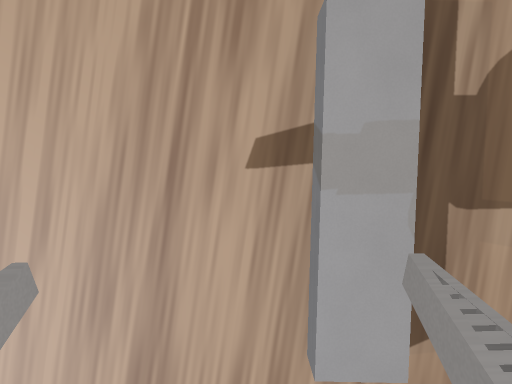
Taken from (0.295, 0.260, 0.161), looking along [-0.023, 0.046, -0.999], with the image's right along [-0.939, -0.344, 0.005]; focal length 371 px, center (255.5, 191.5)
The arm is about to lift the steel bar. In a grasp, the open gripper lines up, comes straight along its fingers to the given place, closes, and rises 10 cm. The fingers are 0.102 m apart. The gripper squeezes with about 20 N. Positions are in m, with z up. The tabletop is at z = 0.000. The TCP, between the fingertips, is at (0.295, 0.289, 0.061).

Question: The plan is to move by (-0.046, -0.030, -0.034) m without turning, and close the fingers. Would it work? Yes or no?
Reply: No

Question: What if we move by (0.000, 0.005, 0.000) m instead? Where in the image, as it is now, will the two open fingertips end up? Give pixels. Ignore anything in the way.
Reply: (27, 293) and (398, 285)

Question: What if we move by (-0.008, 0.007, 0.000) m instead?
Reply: (54, 309) and (424, 301)
